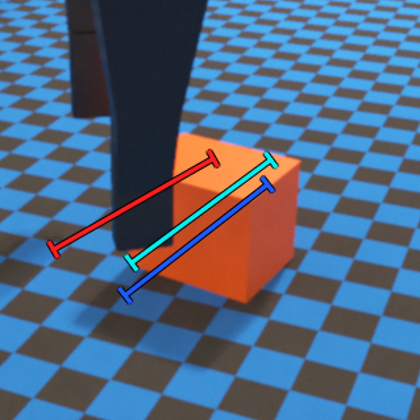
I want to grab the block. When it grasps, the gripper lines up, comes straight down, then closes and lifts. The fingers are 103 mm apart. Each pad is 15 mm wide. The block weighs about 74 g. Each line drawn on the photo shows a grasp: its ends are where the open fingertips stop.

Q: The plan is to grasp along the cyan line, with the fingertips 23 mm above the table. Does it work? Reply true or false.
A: true
